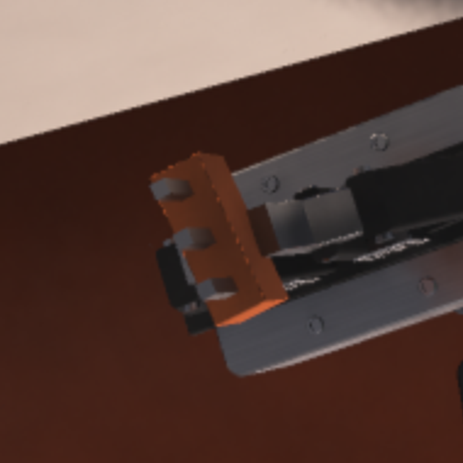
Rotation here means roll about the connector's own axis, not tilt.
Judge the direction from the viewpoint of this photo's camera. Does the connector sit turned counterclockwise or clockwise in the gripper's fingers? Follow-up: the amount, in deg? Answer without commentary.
counterclockwise, 7°
